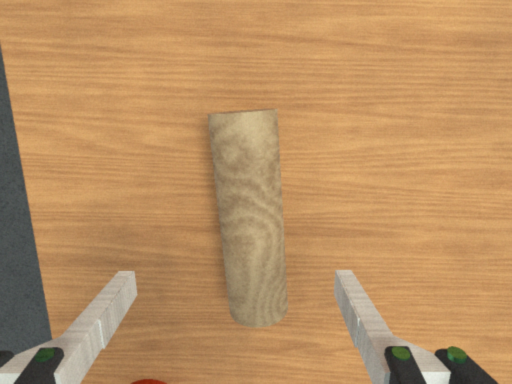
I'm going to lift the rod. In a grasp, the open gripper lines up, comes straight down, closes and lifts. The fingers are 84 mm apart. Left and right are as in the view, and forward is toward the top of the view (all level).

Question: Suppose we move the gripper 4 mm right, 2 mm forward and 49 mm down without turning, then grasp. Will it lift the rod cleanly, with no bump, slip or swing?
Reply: No

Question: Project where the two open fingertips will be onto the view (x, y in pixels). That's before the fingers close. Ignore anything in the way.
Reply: (173, 233) and (322, 232)

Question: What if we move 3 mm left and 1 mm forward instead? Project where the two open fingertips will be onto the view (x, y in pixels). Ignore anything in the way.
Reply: (127, 280) and (326, 279)

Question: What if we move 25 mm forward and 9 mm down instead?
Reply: (137, 220) and (333, 219)

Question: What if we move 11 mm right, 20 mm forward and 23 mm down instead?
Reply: (173, 219) and (350, 218)

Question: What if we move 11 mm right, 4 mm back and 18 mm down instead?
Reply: (173, 269) and (348, 268)

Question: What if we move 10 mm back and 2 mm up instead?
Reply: (136, 306) and (334, 305)
